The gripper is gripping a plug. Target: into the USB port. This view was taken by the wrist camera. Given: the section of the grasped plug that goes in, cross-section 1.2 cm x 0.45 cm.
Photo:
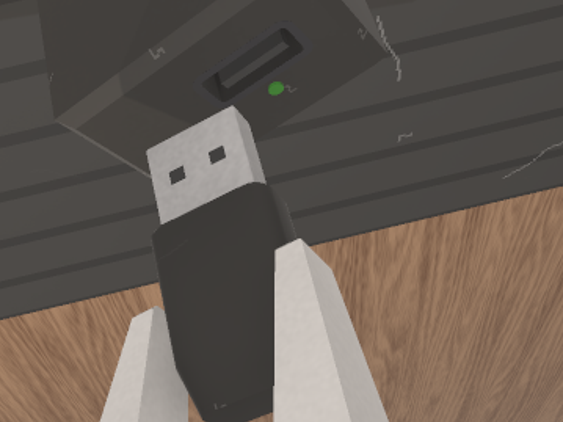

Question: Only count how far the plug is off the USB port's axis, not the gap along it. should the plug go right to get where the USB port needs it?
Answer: yes

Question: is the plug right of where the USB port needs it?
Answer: no

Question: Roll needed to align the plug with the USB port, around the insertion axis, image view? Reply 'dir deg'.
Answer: ccw 8

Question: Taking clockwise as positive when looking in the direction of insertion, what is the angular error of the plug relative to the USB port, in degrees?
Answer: 8°

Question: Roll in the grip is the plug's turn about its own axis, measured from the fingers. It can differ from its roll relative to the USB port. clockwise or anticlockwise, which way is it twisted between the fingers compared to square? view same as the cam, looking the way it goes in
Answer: clockwise

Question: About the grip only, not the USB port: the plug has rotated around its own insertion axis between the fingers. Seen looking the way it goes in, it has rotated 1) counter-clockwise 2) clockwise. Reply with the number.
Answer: 2

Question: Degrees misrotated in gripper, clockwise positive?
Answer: +8°
